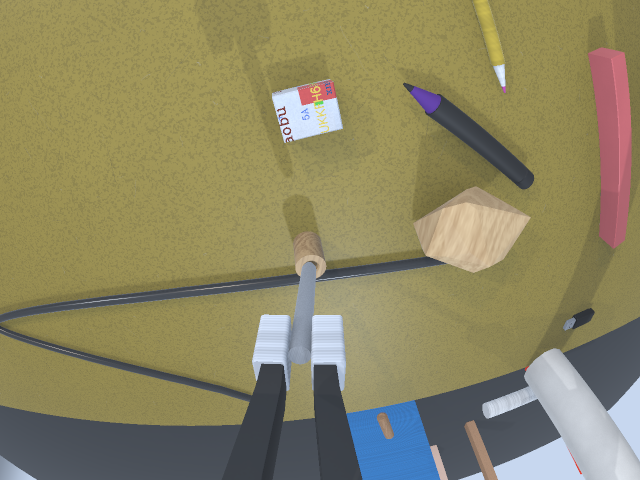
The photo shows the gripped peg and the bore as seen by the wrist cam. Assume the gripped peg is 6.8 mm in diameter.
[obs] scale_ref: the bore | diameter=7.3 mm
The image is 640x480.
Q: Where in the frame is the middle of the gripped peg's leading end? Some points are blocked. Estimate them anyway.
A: [309, 266]

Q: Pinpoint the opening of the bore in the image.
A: [310, 267]

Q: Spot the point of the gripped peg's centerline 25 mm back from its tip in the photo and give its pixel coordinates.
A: [306, 289]

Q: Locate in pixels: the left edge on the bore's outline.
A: [303, 268]

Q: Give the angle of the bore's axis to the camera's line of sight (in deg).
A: 38

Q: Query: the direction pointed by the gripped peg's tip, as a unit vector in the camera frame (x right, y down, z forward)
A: [0.02, -0.30, 0.95]

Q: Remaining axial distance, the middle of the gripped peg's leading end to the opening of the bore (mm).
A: 10.1 mm

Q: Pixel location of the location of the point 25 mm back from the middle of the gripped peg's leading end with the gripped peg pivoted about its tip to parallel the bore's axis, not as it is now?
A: [314, 302]

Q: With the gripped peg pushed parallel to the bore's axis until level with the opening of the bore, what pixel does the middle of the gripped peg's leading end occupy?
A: [307, 253]

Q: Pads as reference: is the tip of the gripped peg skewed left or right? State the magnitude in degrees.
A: 1° right

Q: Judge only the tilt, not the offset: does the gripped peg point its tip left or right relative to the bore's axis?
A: Right

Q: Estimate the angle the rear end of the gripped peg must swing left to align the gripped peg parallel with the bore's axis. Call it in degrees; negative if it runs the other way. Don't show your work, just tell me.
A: -6

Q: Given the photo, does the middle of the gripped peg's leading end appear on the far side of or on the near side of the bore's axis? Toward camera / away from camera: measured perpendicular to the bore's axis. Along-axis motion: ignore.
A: Near side

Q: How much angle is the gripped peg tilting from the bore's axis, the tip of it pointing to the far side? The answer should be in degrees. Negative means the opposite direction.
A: 16

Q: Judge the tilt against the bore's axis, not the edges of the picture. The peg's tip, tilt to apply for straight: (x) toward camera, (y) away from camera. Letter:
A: x

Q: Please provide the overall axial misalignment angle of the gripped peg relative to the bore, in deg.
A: 17
